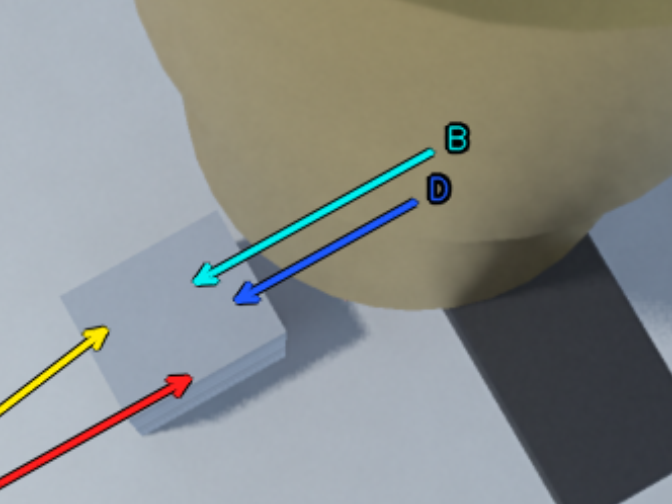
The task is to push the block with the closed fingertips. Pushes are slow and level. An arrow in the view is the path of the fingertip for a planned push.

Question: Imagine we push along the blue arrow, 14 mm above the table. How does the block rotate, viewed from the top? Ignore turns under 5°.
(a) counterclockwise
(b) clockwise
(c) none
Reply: c
